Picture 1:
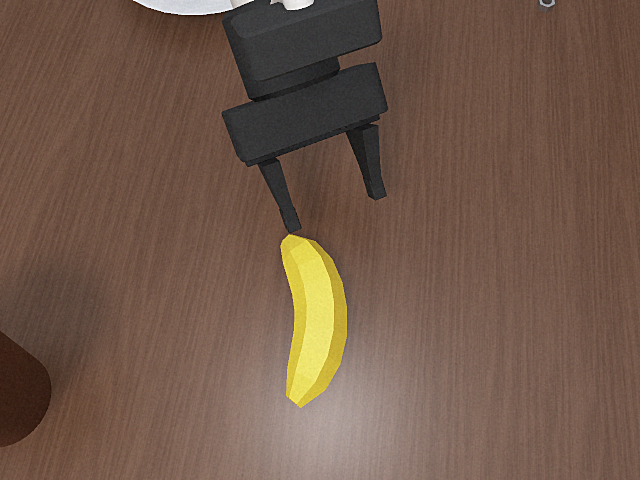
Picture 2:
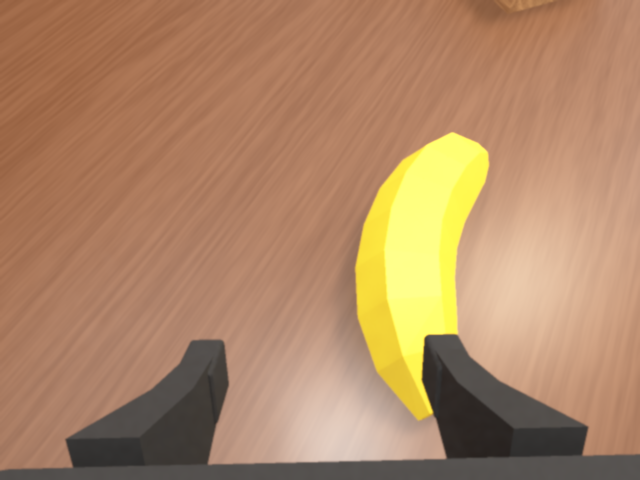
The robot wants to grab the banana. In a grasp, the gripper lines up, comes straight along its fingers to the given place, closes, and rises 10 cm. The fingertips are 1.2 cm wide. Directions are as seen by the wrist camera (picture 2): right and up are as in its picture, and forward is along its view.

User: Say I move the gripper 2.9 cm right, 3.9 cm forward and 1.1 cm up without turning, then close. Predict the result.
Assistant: It's held firmly, and lifts cleanly.

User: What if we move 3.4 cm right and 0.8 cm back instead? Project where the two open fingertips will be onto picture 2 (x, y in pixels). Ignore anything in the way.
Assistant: (358, 371) and (567, 366)

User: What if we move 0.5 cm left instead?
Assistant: (207, 362) and (401, 357)
